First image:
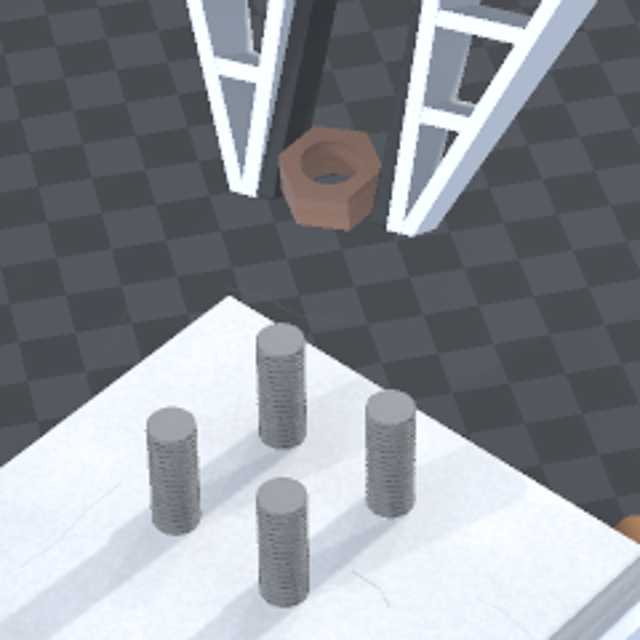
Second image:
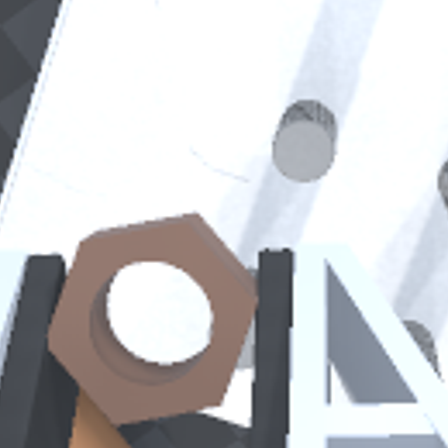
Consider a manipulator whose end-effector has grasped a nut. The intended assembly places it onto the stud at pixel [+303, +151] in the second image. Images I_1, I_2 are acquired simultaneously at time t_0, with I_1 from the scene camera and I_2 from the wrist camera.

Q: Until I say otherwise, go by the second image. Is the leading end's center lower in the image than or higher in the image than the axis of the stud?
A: lower
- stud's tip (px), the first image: (281, 494)
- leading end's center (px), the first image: (332, 195)
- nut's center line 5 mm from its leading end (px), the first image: (330, 162)
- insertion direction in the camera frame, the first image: [0.02, 0.77, 0.64]
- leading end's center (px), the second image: (164, 306)
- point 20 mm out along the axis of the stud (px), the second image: (295, 193)
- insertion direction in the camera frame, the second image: [0.01, -0.12, 0.99]
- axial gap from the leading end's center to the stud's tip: 0.0459 m
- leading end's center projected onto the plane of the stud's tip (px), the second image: (234, 164)
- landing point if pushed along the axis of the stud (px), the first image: (337, 502)

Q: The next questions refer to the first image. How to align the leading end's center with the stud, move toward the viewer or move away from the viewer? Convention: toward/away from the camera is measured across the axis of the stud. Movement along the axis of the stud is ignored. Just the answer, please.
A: away

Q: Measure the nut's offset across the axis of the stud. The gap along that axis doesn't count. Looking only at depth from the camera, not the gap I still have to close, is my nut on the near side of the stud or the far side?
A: It's on the near side.
